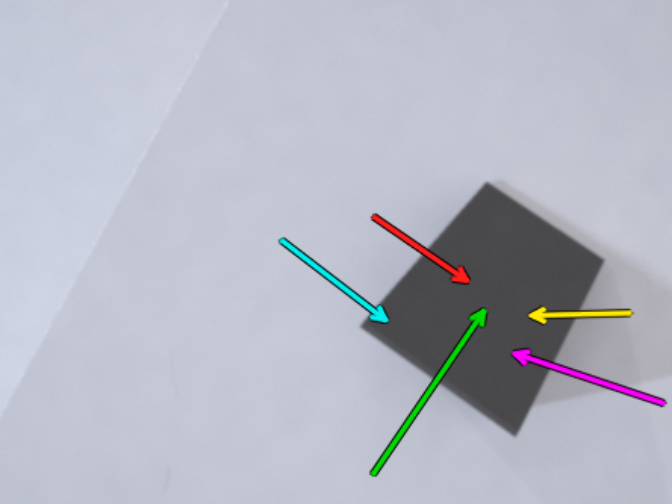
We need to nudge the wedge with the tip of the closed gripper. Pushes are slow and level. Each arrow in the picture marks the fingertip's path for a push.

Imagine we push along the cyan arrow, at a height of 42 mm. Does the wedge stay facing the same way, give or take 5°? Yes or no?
No
